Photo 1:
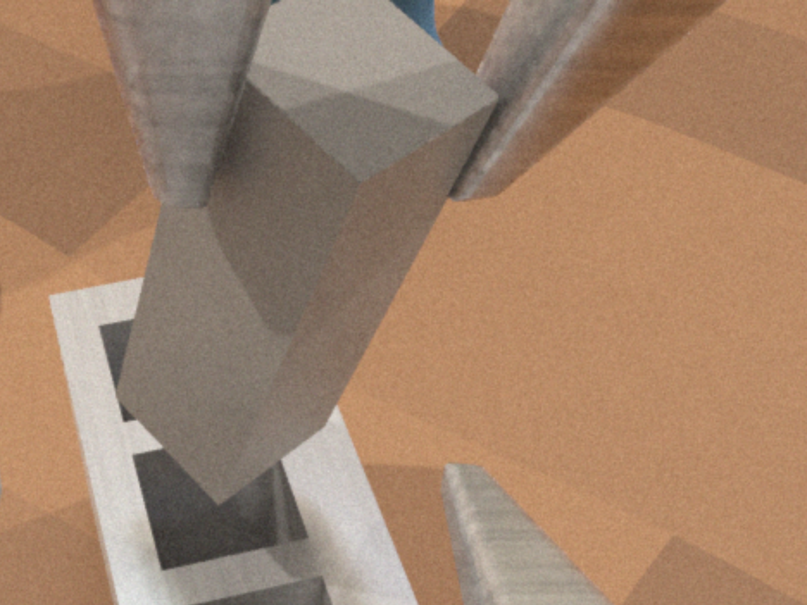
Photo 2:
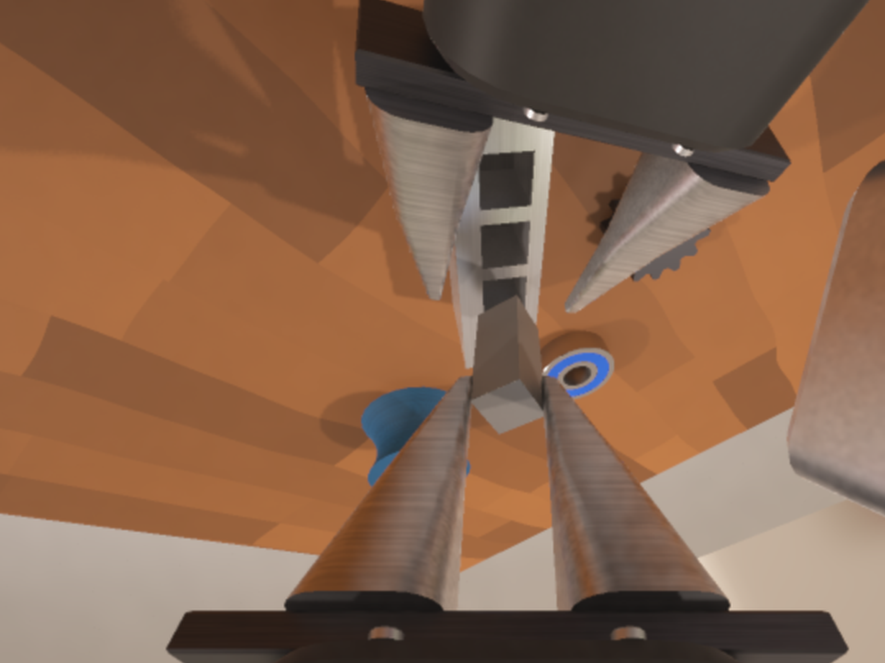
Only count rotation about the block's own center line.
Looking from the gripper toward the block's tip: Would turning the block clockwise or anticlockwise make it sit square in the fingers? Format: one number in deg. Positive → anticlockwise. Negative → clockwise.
-30
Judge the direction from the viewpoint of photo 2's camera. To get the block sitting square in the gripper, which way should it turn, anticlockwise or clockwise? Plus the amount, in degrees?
Clockwise, 30°
